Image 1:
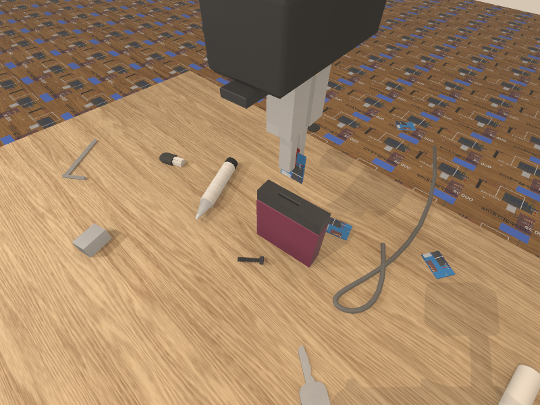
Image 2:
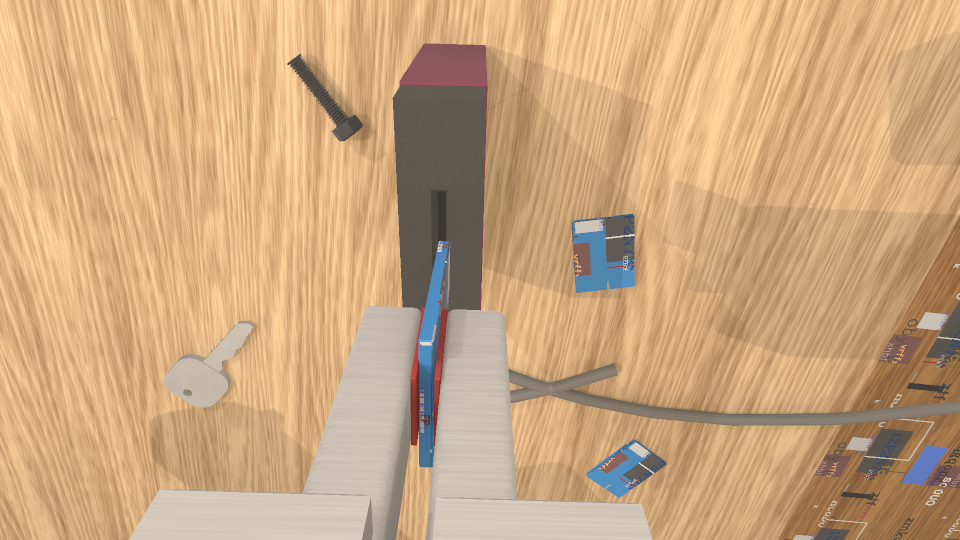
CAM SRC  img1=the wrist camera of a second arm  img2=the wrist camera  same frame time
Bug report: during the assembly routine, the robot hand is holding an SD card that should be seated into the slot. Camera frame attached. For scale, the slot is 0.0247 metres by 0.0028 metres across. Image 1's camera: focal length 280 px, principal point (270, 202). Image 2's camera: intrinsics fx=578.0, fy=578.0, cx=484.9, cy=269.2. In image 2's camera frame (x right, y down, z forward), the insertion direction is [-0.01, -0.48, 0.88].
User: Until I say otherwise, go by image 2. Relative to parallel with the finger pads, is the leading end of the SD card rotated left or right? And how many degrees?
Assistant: 1° right
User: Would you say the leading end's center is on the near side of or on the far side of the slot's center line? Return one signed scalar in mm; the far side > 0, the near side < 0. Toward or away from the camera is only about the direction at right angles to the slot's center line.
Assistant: -1.8
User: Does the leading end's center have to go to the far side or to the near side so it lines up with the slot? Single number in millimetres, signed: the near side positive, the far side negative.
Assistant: -1.8
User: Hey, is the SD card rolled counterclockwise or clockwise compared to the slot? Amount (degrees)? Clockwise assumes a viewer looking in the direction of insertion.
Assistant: 1° clockwise
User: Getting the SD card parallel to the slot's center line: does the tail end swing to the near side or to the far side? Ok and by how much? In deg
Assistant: 0°
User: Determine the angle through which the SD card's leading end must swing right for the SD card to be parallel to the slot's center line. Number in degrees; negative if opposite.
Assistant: -1
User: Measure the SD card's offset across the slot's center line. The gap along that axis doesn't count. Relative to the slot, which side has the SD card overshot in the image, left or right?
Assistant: Right
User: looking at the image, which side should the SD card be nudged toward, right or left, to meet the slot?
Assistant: left
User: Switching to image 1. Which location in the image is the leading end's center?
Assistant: (291, 177)
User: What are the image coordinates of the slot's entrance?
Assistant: (288, 199)
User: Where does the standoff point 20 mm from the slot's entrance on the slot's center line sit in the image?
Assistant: (290, 185)
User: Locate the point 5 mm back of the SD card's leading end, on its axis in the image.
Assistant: (291, 173)
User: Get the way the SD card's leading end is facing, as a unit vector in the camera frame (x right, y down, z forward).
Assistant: [-0.01, 0.63, 0.78]
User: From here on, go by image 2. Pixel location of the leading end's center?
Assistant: (443, 296)
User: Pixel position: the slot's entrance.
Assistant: (440, 241)
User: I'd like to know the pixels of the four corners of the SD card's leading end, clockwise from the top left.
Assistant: (439, 240), (450, 241), (447, 347), (437, 347)
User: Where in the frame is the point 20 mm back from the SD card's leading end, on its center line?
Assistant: (433, 359)
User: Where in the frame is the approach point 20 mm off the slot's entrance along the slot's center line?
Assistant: (434, 282)
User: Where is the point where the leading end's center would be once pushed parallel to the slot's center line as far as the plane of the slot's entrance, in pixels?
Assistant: (450, 235)
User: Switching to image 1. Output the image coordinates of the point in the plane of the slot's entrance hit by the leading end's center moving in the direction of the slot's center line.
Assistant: (289, 197)
